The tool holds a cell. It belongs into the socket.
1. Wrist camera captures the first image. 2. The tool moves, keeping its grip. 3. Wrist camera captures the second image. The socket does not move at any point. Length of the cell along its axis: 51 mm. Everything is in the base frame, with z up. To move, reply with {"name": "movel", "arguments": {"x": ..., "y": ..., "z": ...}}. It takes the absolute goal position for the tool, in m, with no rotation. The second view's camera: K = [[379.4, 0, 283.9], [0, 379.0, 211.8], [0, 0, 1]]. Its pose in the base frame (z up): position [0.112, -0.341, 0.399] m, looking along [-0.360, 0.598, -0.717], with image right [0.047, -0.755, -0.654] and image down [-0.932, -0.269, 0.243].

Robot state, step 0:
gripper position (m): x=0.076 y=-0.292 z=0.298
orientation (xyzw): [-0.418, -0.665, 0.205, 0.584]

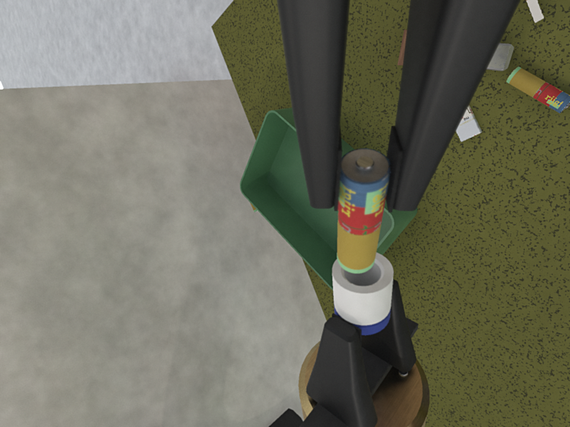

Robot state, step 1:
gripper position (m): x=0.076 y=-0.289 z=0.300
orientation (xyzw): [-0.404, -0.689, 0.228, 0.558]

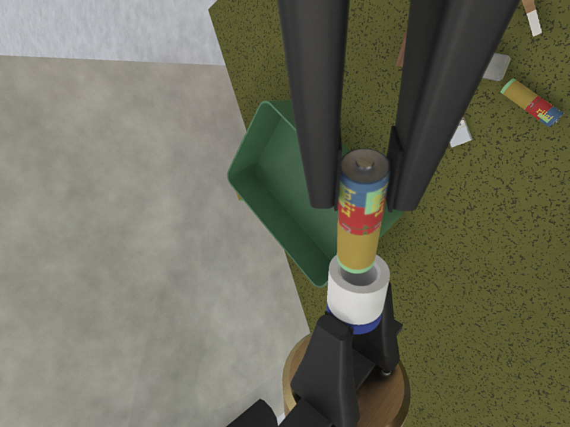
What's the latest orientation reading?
[-0.404, -0.689, 0.228, 0.558]
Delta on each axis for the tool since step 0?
x=0.000 y=0.003 z=0.002
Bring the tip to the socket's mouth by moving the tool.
{"name": "movel", "arguments": {"x": 0.064, "y": -0.285, "z": 0.288}}
